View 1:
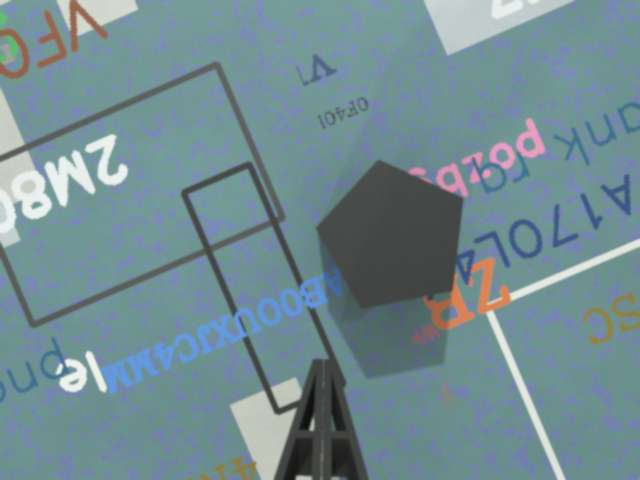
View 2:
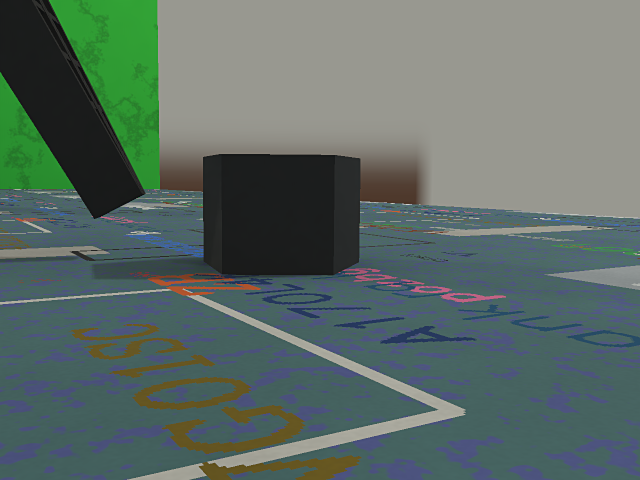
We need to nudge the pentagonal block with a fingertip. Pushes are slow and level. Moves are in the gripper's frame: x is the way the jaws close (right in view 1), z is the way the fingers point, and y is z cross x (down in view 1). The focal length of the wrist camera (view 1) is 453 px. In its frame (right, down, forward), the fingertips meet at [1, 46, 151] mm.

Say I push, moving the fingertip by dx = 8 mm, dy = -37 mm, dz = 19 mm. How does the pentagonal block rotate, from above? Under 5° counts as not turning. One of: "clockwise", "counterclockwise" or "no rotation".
clockwise

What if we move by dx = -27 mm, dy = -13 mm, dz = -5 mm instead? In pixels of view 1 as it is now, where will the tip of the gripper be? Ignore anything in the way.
[236, 355]

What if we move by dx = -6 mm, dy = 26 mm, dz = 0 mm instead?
[305, 430]

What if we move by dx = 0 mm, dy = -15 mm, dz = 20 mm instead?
[325, 305]
